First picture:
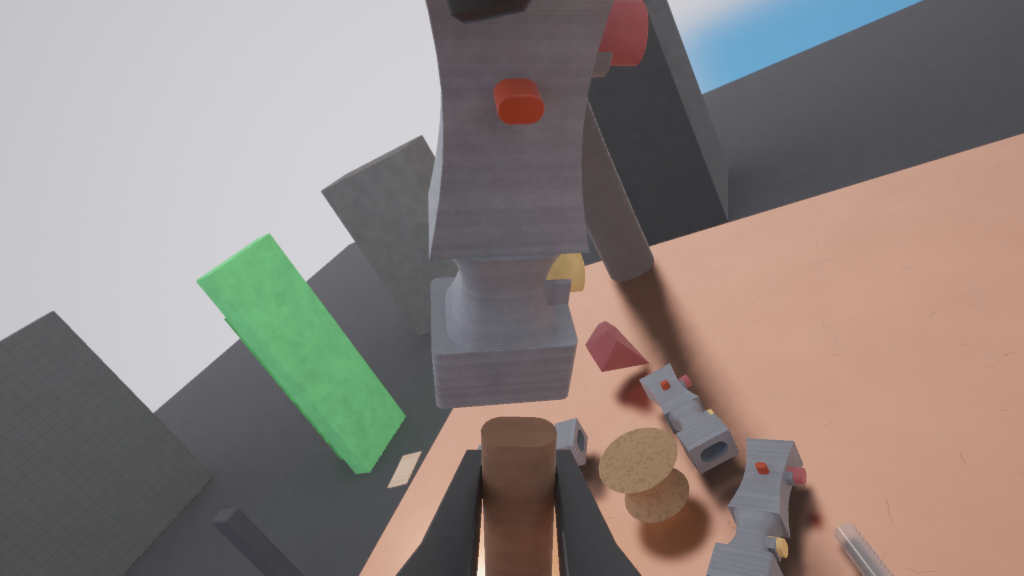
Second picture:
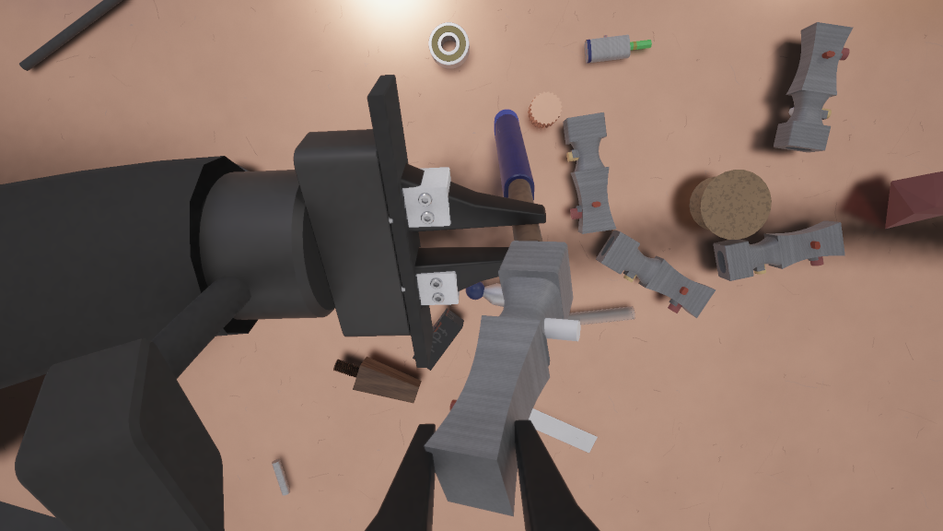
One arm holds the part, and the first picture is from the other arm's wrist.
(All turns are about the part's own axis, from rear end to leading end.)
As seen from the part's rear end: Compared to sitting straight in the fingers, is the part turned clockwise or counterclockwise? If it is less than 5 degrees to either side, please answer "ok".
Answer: Counterclockwise
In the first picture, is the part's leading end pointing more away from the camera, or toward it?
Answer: Away
